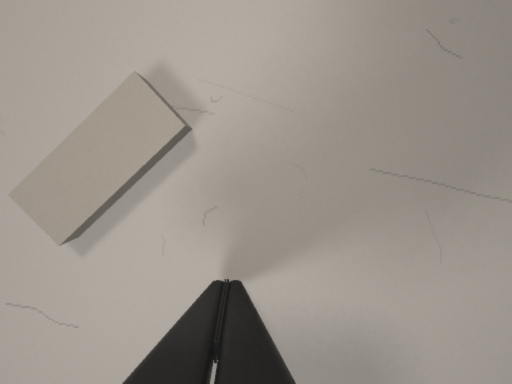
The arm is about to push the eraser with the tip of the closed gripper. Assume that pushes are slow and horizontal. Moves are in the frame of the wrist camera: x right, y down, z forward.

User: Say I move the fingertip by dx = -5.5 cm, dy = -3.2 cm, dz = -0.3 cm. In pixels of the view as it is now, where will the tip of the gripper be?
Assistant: [65, 194]

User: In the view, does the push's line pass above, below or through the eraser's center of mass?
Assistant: Below it

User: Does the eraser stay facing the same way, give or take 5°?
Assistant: No.
